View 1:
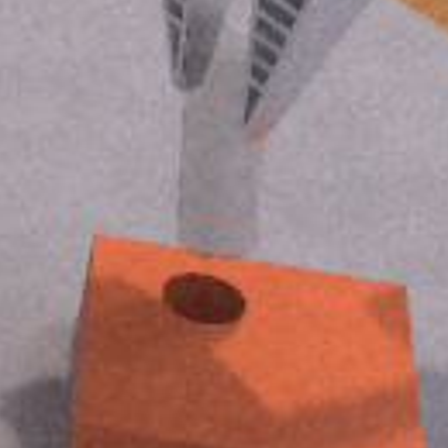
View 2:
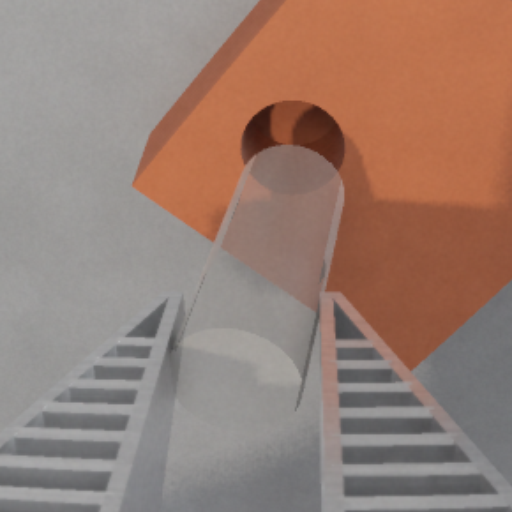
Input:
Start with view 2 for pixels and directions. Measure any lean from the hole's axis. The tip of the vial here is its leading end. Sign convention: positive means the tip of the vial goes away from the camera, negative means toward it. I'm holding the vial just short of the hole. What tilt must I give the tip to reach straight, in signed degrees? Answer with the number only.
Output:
3

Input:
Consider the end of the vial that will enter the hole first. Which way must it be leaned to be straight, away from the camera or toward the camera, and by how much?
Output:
Away from the camera, 3°

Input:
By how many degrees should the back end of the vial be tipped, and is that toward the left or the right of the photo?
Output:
8°, toward the right.
